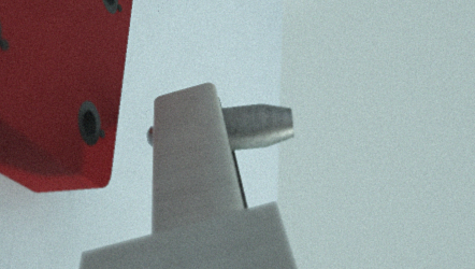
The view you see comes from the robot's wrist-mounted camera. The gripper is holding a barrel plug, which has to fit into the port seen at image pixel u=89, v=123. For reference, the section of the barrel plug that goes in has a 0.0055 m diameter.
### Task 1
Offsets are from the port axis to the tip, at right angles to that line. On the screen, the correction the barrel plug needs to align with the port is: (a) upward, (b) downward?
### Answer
(a) upward
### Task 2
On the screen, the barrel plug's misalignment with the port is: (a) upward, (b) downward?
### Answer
(b) downward
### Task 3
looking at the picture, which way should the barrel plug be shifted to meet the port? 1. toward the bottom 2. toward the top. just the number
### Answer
2
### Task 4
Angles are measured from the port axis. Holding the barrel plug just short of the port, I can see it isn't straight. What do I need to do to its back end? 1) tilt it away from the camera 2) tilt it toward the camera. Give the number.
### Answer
2
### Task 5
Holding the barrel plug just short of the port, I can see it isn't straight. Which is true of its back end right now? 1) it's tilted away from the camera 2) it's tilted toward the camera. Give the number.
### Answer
1
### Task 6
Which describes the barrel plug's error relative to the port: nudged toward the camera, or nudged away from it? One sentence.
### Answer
It's nudged away from the camera.
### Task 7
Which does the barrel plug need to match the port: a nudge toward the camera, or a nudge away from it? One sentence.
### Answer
It needs a nudge toward the camera.
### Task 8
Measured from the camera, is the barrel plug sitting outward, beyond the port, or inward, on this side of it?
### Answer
Outward
